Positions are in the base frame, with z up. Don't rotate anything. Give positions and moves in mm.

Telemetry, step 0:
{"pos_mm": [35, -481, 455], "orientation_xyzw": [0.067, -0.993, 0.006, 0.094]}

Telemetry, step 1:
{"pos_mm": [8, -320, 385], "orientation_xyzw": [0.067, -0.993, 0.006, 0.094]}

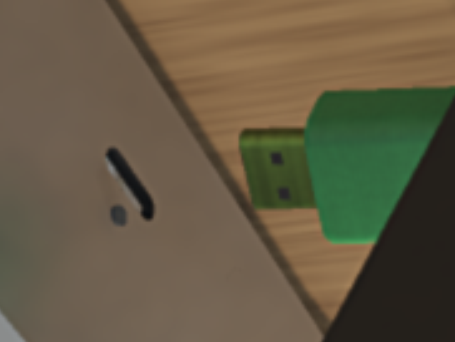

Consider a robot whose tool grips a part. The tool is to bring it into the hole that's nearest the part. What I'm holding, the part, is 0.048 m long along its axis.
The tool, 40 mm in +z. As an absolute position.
[8, -320, 425]
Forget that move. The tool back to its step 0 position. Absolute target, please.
[35, -481, 455]
